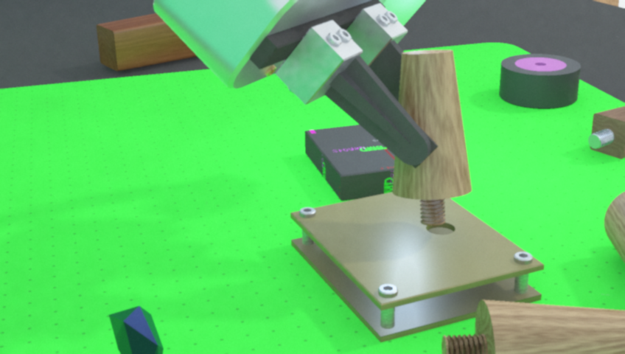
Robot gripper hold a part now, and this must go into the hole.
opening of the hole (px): [440, 228]
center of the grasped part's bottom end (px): [433, 222]
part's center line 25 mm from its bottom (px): [430, 159]
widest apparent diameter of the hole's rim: 29 px
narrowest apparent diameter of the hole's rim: 13 px
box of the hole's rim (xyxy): [426, 222, 455, 234]
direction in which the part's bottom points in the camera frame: [0.06, 0.98, 0.20]
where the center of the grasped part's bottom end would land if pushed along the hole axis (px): [432, 233]

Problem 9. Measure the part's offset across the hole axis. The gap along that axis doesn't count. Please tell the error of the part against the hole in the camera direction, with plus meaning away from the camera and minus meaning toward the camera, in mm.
-5.4 mm

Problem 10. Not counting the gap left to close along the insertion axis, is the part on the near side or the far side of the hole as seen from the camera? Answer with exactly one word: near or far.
near

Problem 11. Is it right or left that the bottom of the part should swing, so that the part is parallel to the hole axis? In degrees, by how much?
3.8° left

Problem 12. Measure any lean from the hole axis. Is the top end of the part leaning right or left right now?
Left

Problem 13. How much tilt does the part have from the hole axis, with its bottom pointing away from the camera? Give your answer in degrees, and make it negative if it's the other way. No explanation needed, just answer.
-11.1

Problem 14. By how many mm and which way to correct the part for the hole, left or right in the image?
3.1 mm right

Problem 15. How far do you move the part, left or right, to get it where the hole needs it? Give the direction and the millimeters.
3.1 mm right
